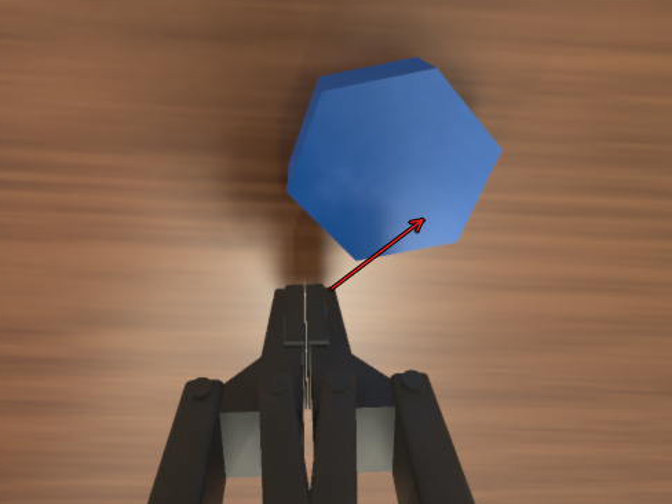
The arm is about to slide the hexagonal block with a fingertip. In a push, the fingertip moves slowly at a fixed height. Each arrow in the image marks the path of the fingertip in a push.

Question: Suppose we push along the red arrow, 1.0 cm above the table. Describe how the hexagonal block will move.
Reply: It slides, and turns counterclockwise by about 35° (seen from above).
